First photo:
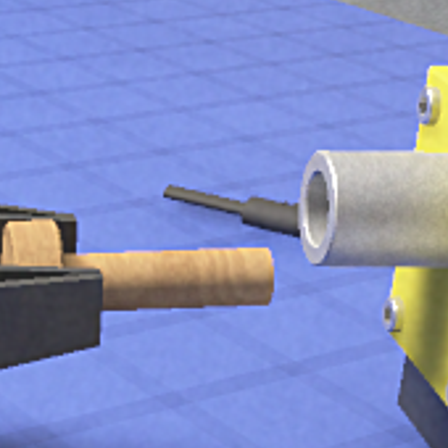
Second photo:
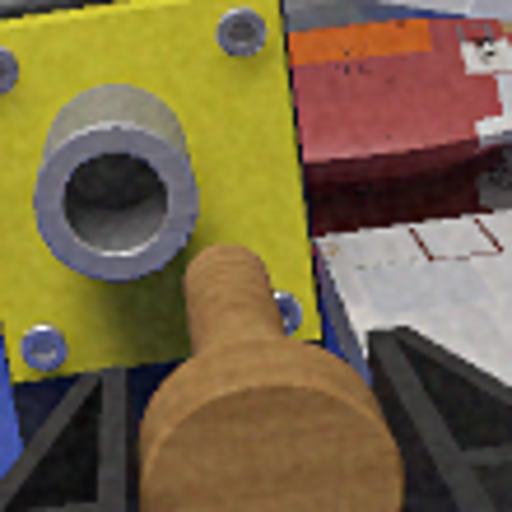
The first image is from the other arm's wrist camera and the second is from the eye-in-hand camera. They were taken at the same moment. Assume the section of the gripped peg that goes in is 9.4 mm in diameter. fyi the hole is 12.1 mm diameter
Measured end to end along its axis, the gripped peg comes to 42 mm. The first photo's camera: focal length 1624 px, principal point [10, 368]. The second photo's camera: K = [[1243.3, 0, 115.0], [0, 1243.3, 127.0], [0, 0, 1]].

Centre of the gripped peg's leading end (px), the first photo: [266, 276]
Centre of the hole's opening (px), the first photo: [316, 208]
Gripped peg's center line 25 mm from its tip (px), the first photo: [113, 282]
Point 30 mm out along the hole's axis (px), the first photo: [139, 207]
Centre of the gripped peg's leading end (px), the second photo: [226, 283]
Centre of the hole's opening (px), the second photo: [115, 203]
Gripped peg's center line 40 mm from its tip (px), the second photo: [269, 485]
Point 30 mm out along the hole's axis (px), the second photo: [115, 296]
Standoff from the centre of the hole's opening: 10.6 mm
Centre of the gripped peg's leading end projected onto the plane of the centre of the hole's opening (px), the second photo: [218, 252]
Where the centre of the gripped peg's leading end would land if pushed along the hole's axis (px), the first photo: [329, 276]
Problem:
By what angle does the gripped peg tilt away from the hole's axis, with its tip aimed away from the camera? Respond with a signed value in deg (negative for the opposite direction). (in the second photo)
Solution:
-3
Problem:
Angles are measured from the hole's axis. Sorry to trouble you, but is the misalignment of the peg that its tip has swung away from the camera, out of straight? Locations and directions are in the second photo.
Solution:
No
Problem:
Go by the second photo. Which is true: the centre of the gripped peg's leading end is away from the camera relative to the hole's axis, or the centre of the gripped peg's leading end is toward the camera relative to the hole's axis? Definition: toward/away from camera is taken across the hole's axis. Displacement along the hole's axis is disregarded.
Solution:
Away
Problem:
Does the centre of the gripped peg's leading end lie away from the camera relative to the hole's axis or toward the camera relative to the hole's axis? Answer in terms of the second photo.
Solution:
Away
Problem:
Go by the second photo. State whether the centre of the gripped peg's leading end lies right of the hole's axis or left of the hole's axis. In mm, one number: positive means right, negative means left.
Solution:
11.2
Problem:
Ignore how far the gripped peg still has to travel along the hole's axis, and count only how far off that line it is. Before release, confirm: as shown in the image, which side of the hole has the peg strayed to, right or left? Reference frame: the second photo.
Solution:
Right
